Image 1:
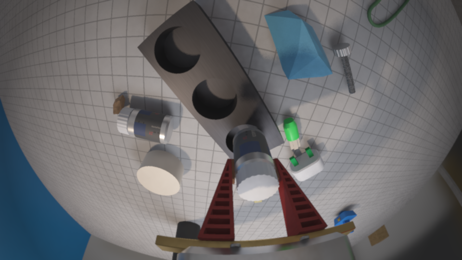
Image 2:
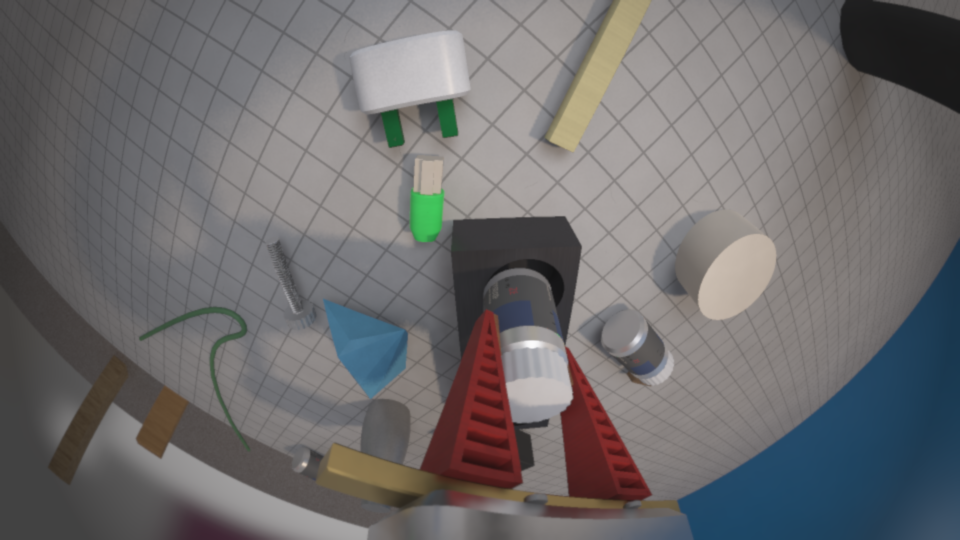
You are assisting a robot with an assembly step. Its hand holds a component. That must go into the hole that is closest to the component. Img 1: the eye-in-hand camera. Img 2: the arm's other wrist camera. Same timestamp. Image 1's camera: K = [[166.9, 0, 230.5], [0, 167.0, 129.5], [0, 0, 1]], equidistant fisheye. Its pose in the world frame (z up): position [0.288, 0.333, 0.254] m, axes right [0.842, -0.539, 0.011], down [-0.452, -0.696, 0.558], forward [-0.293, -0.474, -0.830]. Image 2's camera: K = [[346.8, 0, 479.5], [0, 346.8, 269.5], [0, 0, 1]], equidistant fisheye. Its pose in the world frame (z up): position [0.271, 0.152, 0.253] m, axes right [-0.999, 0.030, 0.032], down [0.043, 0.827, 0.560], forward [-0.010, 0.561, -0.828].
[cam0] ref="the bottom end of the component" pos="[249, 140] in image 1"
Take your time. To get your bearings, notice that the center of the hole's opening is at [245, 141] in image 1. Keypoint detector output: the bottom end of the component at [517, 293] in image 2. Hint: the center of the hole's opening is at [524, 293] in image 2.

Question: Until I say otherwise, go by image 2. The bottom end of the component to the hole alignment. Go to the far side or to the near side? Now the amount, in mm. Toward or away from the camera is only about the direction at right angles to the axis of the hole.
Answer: Far side, 1.5 mm
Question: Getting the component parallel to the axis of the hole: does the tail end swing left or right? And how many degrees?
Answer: Right, 2.3°
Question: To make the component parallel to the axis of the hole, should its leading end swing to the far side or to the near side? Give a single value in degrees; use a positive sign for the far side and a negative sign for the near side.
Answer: +1.3
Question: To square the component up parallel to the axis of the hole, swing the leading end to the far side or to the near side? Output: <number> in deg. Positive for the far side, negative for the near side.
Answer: +1.3
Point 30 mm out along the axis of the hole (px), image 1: [248, 164]
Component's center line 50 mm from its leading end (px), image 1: [257, 182]
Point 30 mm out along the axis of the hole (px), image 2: [535, 341]
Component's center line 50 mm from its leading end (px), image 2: [528, 387]
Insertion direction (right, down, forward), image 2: [-0.03, -0.56, 0.83]
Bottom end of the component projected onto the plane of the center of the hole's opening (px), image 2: [516, 292]
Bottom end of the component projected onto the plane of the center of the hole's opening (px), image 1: [249, 140]
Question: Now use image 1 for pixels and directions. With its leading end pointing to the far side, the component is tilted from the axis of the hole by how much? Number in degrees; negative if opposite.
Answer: +2.4
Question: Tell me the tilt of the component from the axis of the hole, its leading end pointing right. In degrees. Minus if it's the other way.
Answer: -1.2
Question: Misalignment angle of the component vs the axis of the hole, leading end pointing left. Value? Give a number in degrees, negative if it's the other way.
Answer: +1.2
